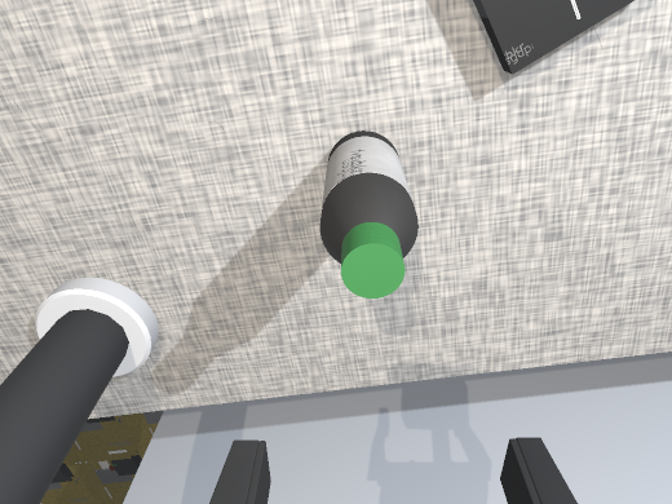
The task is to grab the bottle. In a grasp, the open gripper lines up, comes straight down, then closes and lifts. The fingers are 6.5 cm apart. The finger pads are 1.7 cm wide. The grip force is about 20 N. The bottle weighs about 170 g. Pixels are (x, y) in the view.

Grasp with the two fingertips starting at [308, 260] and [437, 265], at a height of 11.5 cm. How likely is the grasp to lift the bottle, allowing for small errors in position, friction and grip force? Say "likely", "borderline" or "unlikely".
borderline
